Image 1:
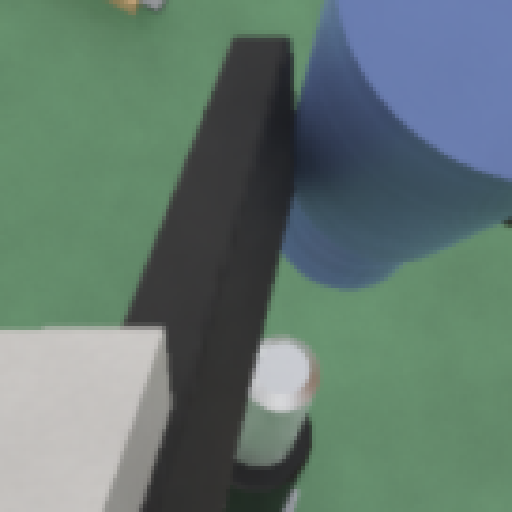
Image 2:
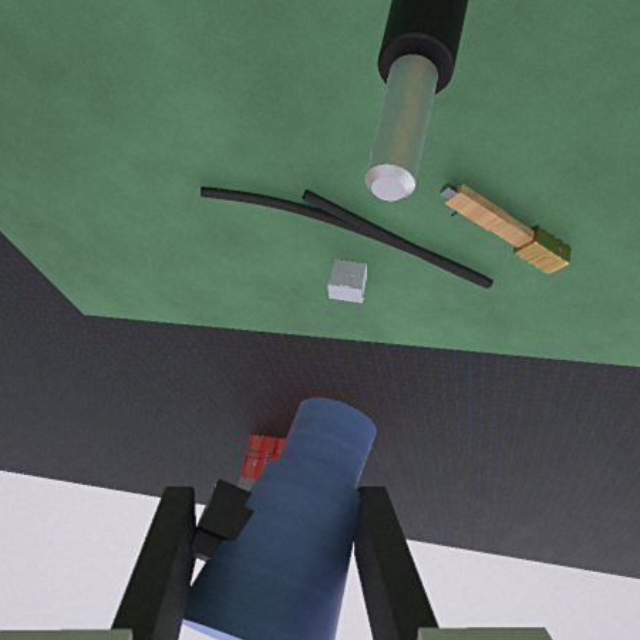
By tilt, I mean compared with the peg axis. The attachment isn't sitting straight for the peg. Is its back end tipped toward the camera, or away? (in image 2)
Toward
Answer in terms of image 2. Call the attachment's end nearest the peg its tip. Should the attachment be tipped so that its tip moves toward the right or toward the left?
Its tip should move toward the left.
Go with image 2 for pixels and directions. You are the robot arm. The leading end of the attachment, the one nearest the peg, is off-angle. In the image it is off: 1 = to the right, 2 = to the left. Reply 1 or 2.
1
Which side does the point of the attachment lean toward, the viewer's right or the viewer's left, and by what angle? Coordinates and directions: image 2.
The viewer's right, 8°
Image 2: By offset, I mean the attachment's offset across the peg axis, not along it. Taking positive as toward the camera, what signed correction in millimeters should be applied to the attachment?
-2.2 mm
